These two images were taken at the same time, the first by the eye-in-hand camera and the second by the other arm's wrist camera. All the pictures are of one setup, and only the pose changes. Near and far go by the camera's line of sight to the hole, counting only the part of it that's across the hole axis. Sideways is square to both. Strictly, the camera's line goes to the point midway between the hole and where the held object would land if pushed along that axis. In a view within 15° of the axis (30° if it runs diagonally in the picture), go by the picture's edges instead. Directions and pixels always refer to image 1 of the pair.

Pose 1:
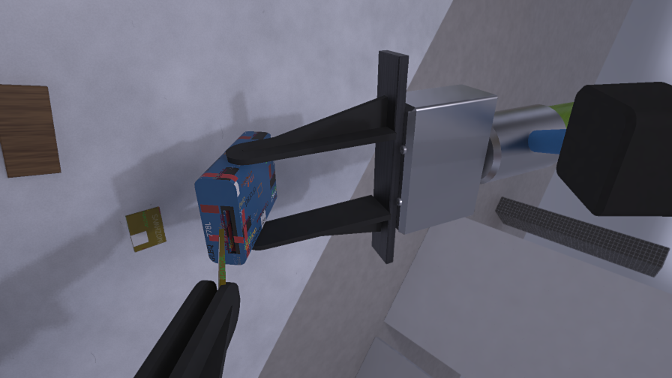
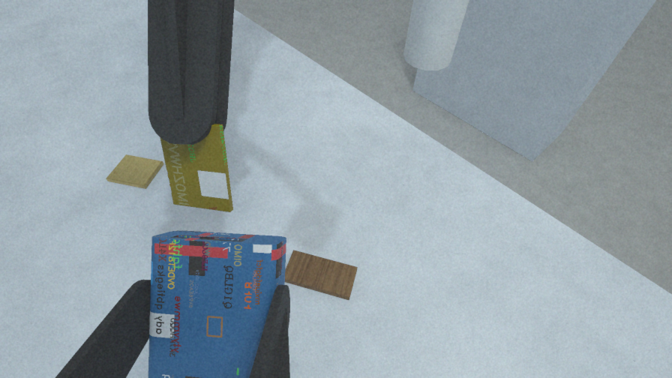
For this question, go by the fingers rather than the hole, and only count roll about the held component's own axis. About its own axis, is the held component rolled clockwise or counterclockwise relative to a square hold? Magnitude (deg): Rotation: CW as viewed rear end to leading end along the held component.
clockwise, 9 deg

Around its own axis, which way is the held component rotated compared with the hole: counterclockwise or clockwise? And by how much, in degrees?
clockwise, 9 deg

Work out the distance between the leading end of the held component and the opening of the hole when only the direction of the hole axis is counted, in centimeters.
1.14 cm

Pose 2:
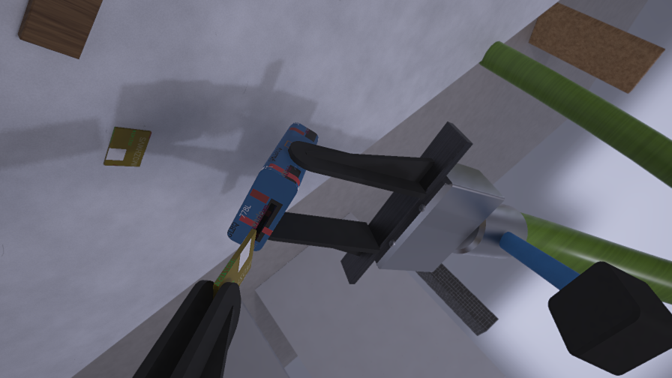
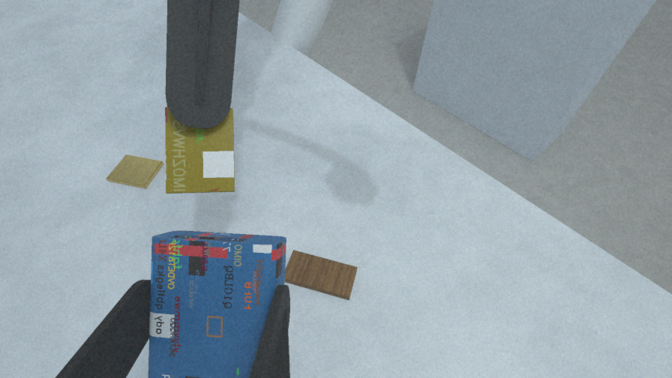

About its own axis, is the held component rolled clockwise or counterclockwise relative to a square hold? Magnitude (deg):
clockwise, 14 deg

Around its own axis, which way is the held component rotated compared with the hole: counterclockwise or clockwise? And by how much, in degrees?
counterclockwise, 16 deg

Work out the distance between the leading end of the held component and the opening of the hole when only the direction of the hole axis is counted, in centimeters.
1.69 cm

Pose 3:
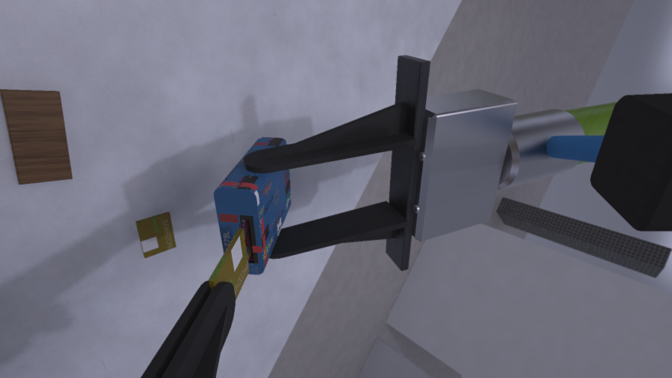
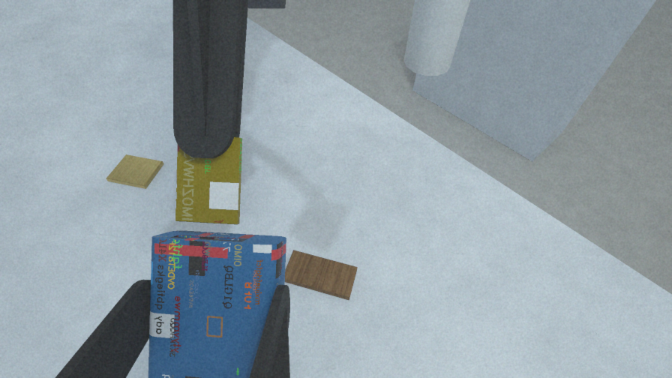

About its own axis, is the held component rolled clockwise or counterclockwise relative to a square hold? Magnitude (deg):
0 deg

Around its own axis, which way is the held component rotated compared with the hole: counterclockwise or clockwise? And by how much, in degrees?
0 deg

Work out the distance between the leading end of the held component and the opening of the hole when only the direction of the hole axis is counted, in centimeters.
0.58 cm

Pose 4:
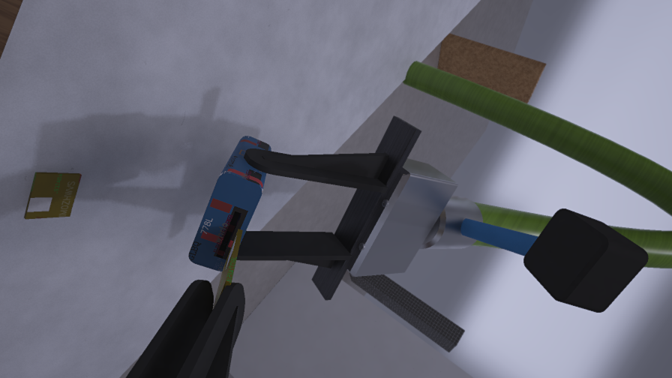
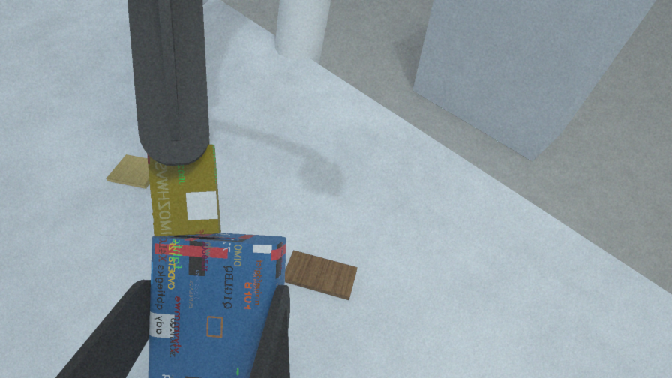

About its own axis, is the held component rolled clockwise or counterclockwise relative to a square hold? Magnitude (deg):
clockwise, 23 deg

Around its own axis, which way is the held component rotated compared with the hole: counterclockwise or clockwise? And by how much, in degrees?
counterclockwise, 3 deg

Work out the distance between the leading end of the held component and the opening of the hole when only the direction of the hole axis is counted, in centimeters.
0.16 cm

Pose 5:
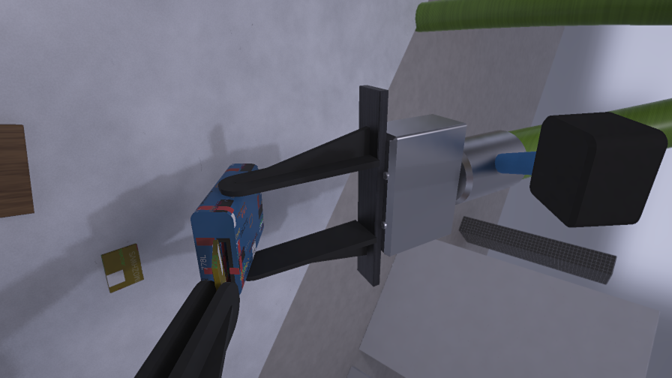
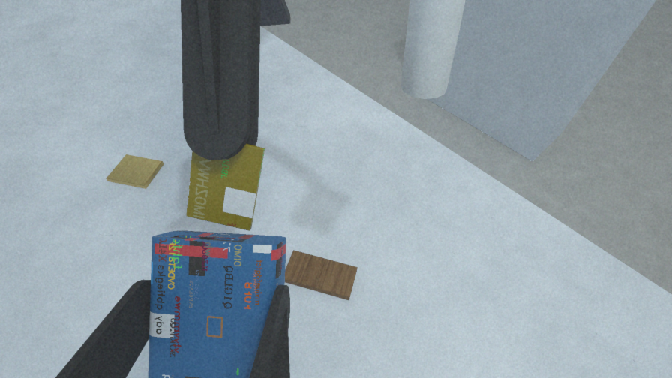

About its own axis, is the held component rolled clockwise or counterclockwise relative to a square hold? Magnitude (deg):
counterclockwise, 9 deg

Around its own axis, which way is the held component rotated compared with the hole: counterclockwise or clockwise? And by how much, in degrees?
counterclockwise, 5 deg

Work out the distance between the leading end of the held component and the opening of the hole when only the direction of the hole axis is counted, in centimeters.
0.59 cm

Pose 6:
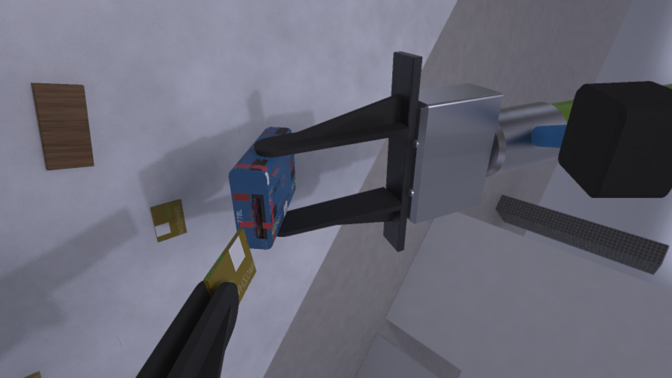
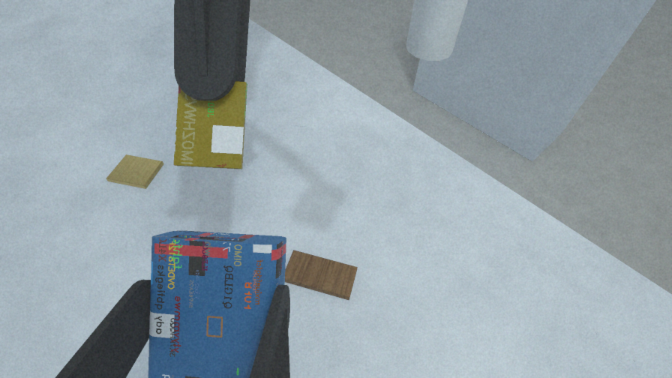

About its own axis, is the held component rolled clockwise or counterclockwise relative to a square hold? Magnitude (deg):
counterclockwise, 8 deg

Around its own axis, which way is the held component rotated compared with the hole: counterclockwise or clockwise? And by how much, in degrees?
counterclockwise, 8 deg

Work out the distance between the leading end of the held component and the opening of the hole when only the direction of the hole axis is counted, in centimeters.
2.64 cm
